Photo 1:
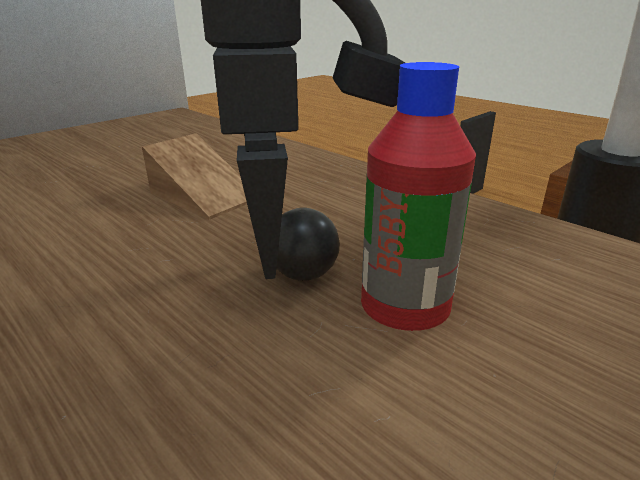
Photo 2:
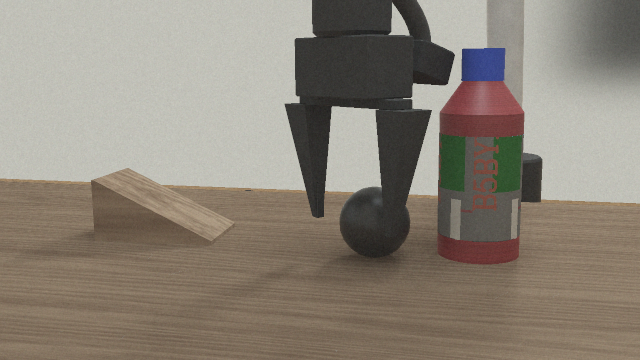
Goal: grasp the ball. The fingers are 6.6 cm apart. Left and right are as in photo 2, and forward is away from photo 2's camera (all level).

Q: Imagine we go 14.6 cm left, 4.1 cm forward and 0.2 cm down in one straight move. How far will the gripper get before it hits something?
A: About 12.4 cm
